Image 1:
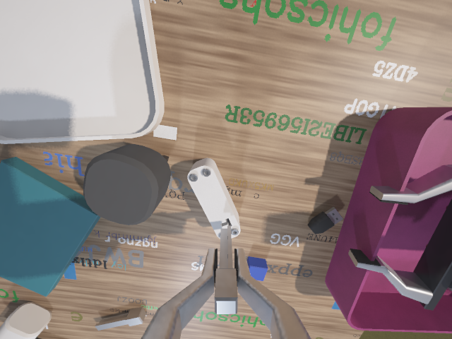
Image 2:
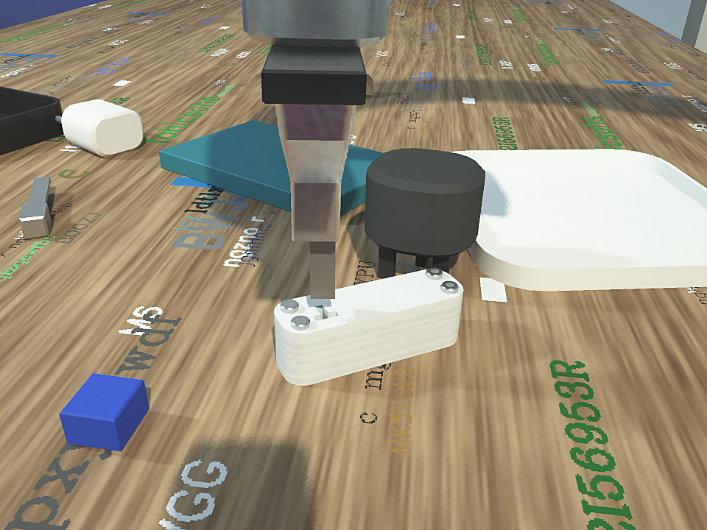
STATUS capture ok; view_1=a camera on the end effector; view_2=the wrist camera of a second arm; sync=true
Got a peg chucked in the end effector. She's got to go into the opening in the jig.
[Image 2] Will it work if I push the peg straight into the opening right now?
No. Roll the peg 22° anticlockwise, as seen from its rear end. Then slide it straight in.
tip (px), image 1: [225, 229]
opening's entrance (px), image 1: [225, 223]
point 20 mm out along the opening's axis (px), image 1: [225, 241]
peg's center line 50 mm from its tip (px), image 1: [226, 298]
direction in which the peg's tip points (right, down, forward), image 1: [0.00, -0.33, 0.95]
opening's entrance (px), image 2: [323, 311]
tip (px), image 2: [322, 292]
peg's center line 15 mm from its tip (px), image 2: [322, 250]
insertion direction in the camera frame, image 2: [-0.02, 0.87, 0.49]
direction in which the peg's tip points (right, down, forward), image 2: [-0.02, 0.87, 0.49]
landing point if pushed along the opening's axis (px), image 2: [322, 311]
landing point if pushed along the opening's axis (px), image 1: [225, 223]
